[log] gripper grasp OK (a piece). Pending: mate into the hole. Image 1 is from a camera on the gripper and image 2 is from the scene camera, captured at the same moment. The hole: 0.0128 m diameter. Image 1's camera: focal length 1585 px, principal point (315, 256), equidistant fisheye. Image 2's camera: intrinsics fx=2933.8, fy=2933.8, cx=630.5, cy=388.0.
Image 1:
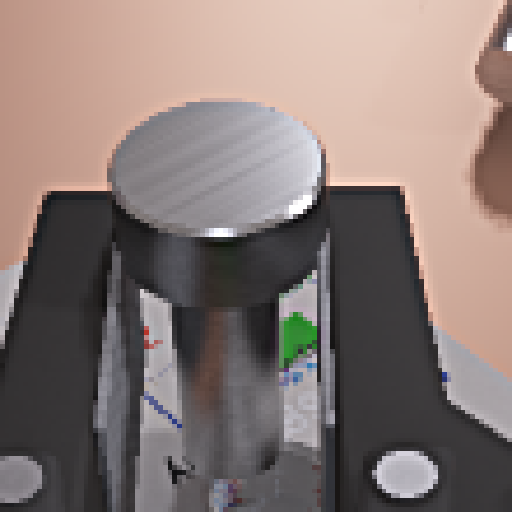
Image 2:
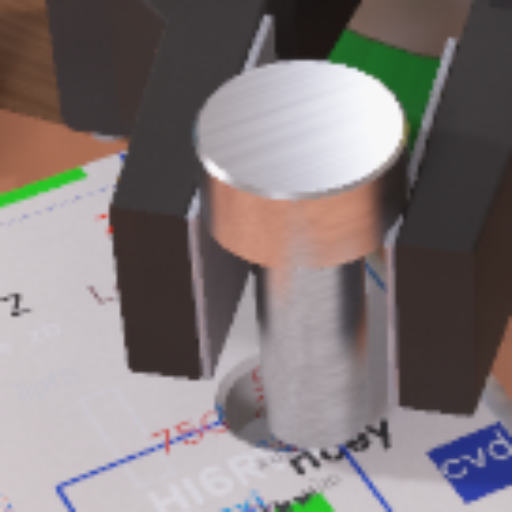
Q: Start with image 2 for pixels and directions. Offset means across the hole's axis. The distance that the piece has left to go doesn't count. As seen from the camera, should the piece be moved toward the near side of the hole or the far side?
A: far
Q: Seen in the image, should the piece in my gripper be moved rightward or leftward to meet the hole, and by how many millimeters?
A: Leftward, 2.8 mm
